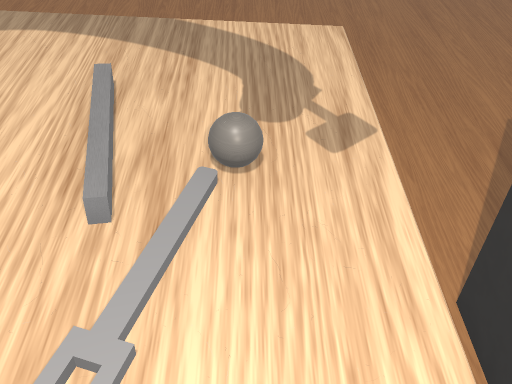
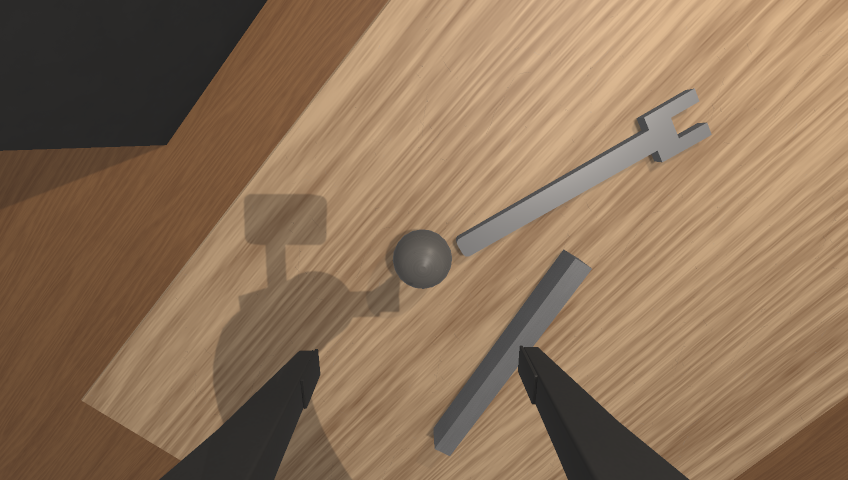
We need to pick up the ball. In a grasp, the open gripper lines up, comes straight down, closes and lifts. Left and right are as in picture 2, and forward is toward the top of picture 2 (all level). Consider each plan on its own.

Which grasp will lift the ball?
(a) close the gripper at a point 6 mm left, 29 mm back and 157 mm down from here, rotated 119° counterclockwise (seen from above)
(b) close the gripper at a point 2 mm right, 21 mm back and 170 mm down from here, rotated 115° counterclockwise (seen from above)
(b)
